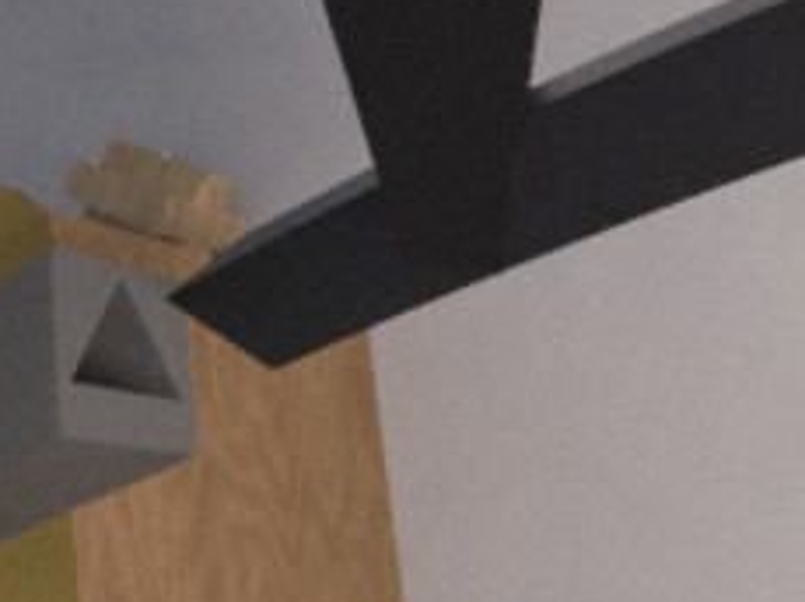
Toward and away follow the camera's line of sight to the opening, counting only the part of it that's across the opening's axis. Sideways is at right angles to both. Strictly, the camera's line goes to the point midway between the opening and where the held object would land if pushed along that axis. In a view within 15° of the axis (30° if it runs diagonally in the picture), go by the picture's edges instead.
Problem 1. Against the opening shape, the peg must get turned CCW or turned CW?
CCW
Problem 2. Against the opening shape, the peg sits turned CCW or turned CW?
CW
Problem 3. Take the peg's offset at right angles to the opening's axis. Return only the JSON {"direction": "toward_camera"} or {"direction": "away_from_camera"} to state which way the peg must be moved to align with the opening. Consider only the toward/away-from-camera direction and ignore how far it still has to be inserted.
{"direction": "toward_camera"}
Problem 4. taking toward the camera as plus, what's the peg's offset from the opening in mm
-2.0 mm
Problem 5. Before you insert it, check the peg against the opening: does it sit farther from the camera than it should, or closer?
Farther
